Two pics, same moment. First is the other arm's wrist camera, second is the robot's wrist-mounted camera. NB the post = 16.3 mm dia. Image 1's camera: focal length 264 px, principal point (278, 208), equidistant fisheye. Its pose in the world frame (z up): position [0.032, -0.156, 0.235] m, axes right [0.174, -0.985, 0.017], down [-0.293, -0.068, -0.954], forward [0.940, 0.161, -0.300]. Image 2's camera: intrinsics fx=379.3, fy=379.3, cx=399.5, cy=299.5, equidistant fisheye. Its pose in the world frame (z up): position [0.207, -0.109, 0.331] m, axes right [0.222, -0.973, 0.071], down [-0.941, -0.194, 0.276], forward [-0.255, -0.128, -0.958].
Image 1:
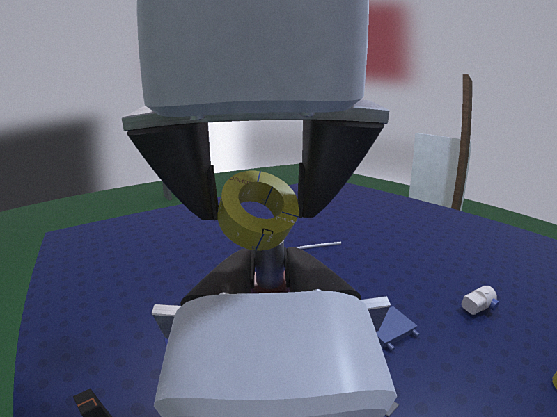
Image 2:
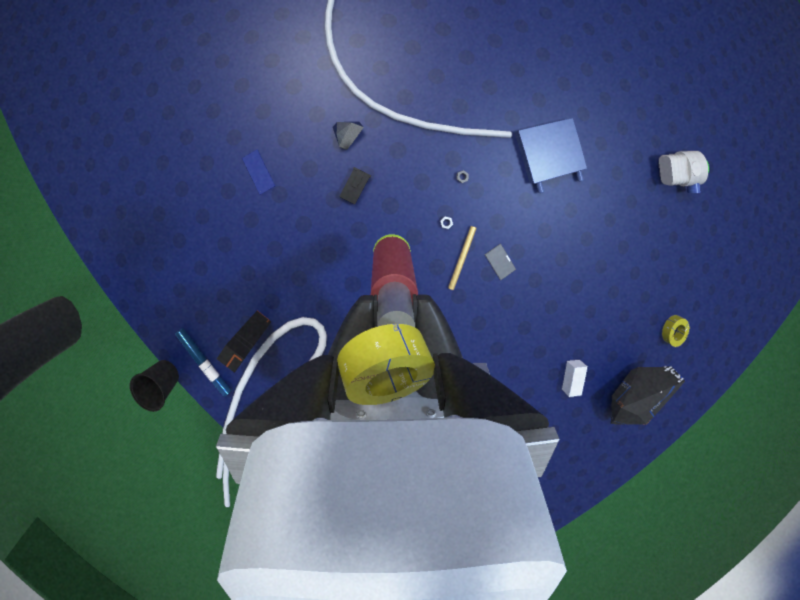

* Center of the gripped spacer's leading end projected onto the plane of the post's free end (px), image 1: (255, 241)
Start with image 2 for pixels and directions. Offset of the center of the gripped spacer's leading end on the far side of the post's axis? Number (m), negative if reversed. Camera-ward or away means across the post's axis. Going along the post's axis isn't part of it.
0.0029
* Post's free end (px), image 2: (396, 327)
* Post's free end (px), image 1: (268, 237)
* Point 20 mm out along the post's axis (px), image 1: (267, 203)
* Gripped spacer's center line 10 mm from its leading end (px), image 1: (259, 205)
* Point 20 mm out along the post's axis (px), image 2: (397, 354)
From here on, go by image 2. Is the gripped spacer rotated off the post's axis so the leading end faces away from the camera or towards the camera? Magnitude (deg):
Towards, 23°
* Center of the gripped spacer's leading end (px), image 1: (253, 218)
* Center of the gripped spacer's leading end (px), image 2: (380, 351)
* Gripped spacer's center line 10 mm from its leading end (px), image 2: (388, 372)
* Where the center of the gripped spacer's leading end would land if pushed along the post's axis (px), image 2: (380, 333)
